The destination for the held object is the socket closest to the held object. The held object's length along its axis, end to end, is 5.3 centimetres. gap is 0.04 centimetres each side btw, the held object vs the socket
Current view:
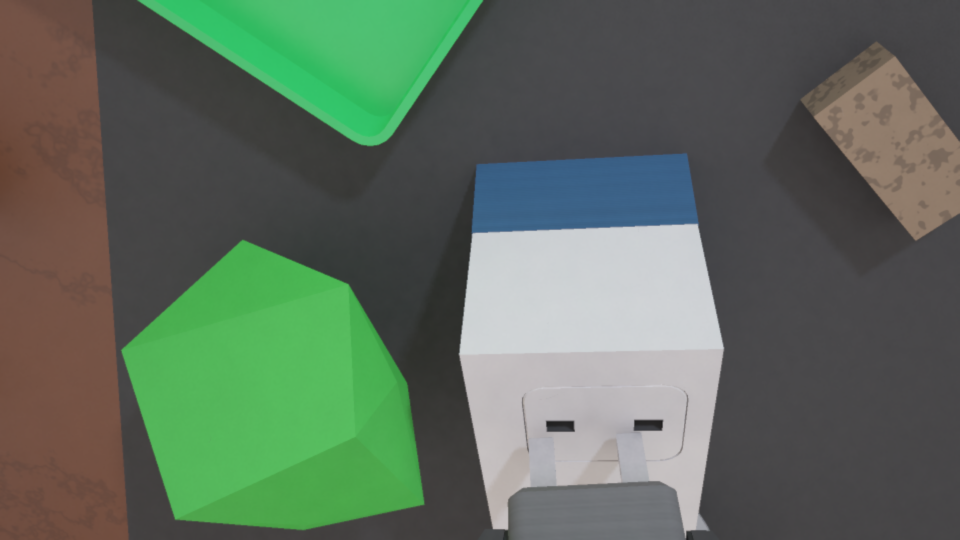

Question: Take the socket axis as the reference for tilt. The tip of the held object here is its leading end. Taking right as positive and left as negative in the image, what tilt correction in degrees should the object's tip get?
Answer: 3°
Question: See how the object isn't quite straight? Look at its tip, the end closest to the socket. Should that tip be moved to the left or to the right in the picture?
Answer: Right
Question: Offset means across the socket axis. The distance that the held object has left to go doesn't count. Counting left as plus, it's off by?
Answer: 5 mm
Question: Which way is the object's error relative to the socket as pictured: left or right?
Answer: Left
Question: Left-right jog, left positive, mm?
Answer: -5 mm
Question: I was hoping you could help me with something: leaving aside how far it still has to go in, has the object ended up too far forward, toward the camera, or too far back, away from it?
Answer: back
